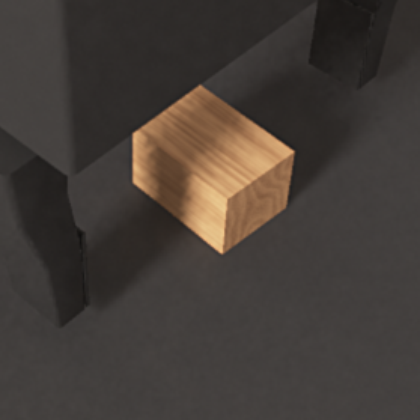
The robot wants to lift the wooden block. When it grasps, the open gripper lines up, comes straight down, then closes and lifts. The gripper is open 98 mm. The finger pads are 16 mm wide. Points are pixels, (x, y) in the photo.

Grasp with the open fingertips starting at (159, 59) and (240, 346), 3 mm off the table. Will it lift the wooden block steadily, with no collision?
Yes
